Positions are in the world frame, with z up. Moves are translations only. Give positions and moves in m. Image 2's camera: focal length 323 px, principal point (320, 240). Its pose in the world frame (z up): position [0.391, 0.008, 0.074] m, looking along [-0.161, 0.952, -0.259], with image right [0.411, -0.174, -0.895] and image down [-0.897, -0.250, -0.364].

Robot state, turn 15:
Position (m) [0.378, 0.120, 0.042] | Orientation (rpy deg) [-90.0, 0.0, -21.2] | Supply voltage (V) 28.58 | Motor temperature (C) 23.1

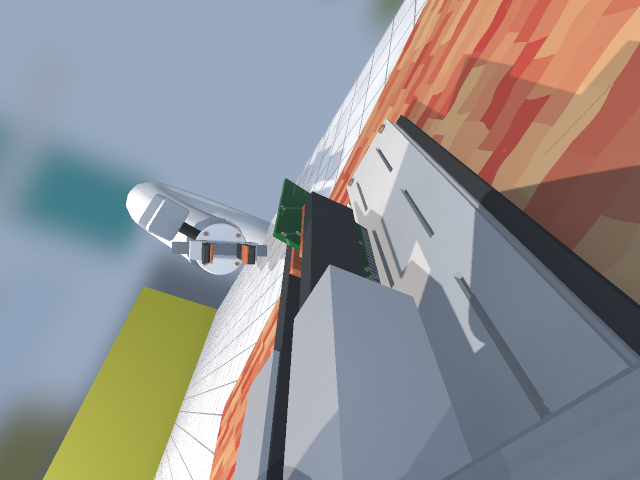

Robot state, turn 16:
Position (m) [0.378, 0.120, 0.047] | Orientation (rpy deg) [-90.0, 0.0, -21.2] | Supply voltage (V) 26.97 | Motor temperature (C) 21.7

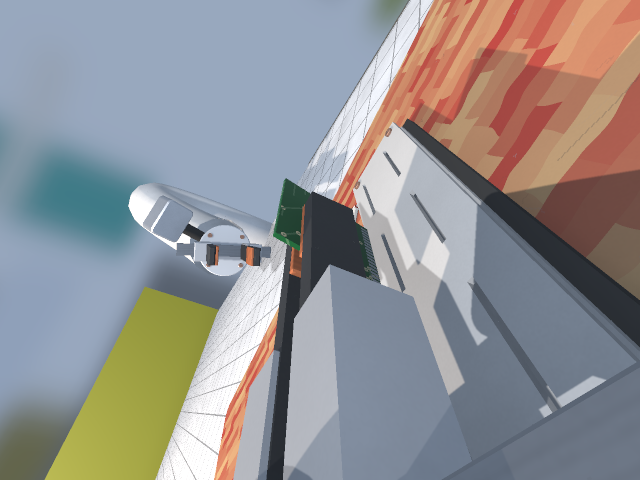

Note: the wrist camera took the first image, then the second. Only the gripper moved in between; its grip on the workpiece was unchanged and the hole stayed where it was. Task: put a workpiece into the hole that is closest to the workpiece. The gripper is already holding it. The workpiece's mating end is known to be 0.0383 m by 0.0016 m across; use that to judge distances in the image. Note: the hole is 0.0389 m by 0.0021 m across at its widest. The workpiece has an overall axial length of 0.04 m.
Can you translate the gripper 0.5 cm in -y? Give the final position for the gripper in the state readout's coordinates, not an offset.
[0.378, 0.115, 0.047]

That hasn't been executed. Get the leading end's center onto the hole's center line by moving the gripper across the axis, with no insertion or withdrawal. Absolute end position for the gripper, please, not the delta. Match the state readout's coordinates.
[0.380, 0.125, 0.047]

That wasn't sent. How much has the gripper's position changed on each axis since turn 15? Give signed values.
[0.000, 0.000, 0.005]
